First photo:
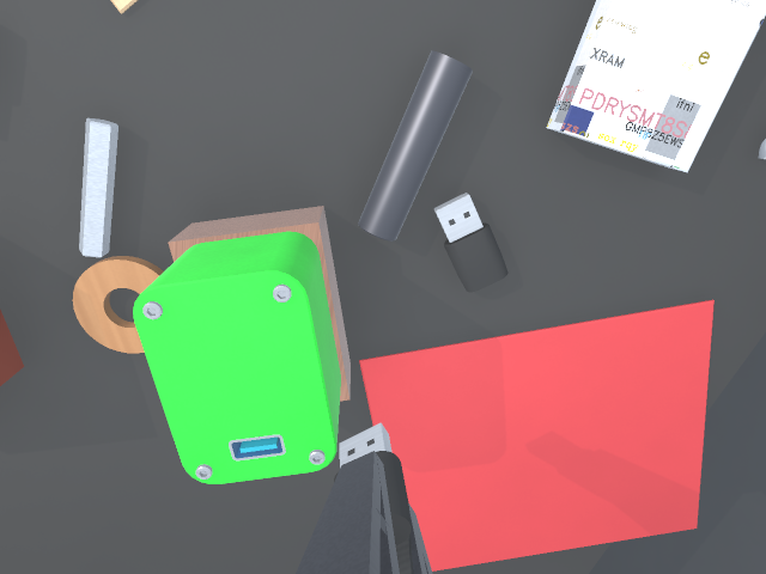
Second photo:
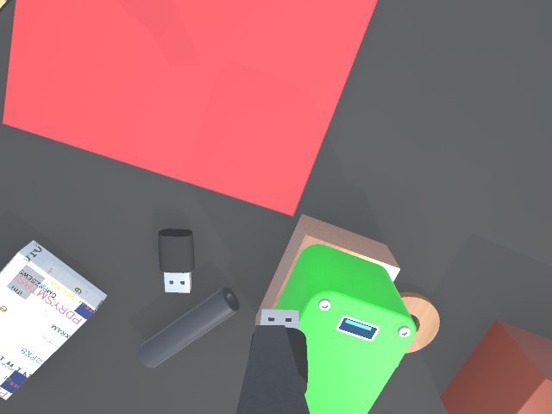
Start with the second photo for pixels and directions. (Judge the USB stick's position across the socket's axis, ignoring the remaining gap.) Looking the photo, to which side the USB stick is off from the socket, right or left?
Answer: Left

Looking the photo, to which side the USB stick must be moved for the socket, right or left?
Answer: Right

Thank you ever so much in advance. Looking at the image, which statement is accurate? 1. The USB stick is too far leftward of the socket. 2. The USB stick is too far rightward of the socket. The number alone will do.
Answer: 1

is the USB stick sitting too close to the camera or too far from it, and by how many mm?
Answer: too close to the camera, 13.4 mm

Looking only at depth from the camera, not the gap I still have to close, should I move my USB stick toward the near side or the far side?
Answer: Toward the far side.

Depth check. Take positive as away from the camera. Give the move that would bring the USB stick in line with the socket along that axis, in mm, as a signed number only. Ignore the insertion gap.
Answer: +13.4

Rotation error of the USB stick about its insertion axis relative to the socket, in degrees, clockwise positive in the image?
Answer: -20.6

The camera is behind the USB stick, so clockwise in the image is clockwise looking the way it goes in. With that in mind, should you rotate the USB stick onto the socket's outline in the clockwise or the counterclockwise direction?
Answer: Rotate it in the clockwise direction.
